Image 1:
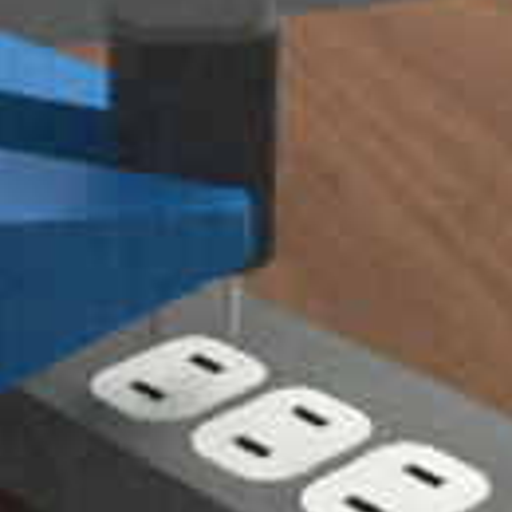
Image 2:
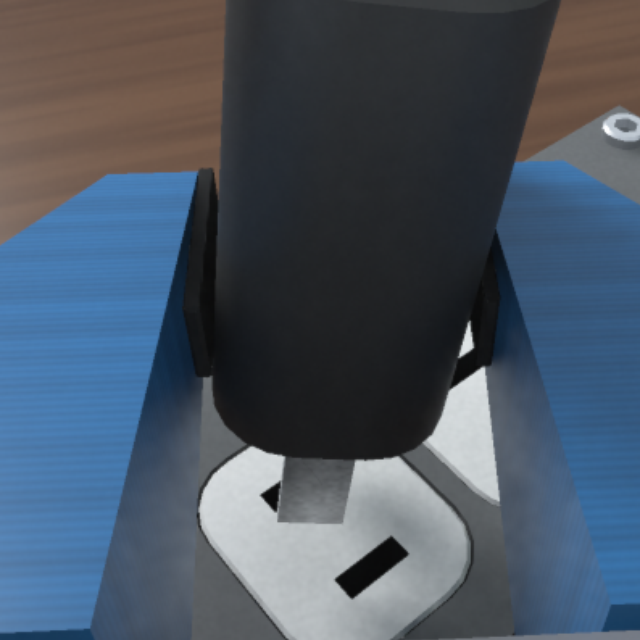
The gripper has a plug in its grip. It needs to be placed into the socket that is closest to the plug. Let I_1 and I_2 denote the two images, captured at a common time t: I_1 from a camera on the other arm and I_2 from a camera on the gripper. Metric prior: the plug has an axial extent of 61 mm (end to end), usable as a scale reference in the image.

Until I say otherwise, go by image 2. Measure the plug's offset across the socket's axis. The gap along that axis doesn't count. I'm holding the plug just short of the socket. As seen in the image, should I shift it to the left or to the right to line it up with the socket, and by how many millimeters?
To the right, 2.0 mm
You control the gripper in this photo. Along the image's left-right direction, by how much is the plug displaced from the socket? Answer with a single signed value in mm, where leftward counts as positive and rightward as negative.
+2.0 mm
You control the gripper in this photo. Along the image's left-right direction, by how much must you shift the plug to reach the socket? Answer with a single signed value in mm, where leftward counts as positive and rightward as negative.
-2.0 mm
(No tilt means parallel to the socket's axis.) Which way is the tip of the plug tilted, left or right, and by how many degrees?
Left, 7.8 degrees
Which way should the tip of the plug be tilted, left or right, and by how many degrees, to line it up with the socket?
Right, 7.8 degrees
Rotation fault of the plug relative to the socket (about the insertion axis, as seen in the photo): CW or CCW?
CW
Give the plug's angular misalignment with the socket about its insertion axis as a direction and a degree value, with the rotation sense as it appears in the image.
clockwise 37.4 deg
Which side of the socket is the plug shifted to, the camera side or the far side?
The far side, 3.2 mm.
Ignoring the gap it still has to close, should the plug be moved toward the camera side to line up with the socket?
Yes
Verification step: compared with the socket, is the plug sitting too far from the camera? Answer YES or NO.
YES
